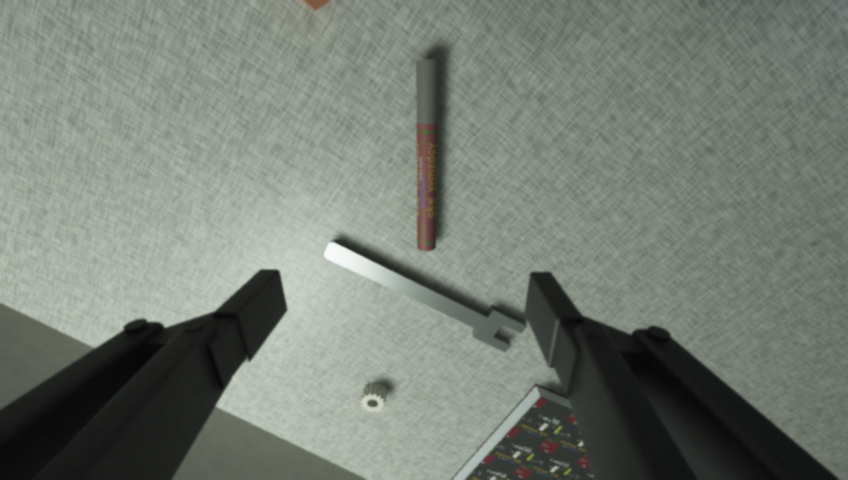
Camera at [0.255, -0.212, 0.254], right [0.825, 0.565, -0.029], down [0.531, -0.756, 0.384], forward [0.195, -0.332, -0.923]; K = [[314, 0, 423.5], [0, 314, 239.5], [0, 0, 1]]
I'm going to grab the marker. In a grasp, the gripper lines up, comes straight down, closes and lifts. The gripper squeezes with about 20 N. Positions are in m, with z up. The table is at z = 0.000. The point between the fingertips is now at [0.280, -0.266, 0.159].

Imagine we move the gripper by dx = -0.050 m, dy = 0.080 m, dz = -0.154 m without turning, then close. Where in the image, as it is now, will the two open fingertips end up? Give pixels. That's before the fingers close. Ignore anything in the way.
[364, 55] and [489, 54]

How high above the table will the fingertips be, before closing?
0.004 m

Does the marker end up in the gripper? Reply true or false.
true

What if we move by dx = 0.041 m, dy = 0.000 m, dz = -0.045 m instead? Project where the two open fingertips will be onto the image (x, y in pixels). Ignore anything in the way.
[396, 284] and [564, 285]

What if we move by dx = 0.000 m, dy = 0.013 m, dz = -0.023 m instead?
[322, 238] and [532, 240]

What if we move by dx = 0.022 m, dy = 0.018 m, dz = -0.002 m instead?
[364, 283] and [606, 285]

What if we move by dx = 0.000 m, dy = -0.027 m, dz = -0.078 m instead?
[322, 253] and [462, 255]
